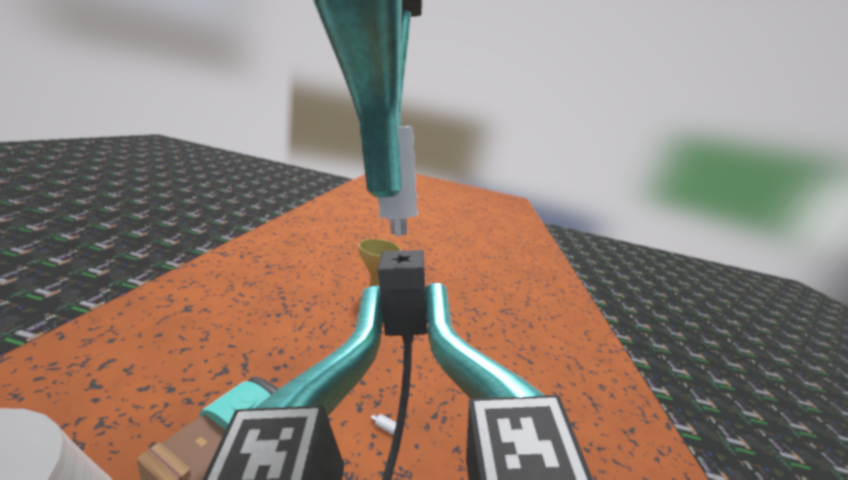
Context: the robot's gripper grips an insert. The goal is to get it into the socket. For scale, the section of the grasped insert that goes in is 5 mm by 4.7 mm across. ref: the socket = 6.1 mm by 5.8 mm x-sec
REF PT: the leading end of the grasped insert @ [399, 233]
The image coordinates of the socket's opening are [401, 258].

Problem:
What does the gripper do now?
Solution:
It's lined up and straight, so guide it straight in.
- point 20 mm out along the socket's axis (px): [396, 192]
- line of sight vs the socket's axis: 65°
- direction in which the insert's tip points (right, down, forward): [0.05, 0.92, 0.39]
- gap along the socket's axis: 8 mm
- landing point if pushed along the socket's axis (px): [401, 258]
